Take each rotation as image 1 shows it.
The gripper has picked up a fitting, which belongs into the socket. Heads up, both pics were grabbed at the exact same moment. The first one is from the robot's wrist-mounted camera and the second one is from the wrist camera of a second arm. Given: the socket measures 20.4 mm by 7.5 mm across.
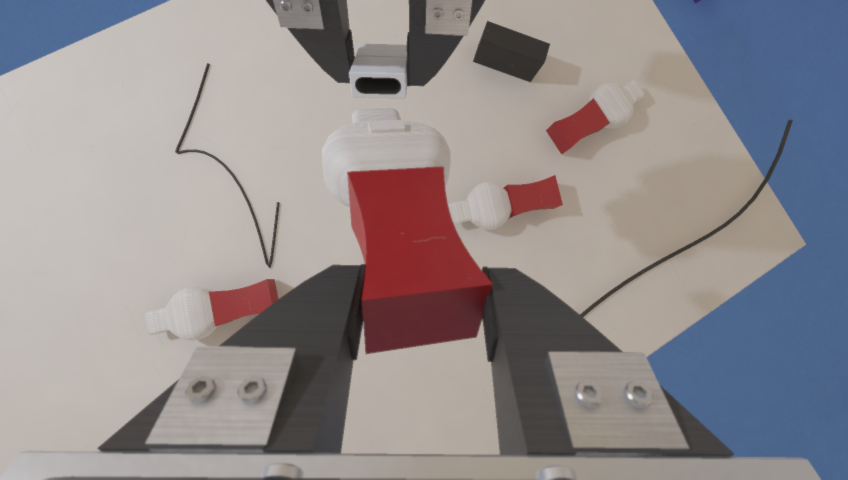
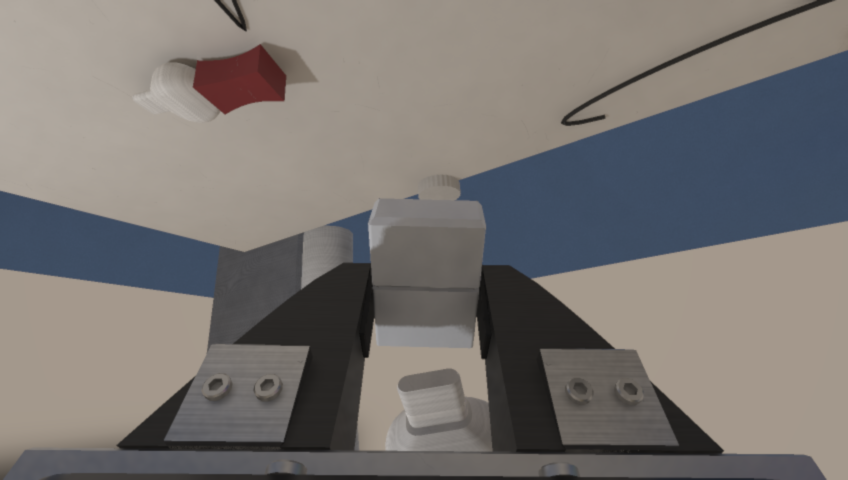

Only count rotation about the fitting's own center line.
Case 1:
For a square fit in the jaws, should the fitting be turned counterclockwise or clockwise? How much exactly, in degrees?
Counterclockwise, 3°
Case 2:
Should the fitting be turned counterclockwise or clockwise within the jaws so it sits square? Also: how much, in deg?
Counterclockwise, 3°
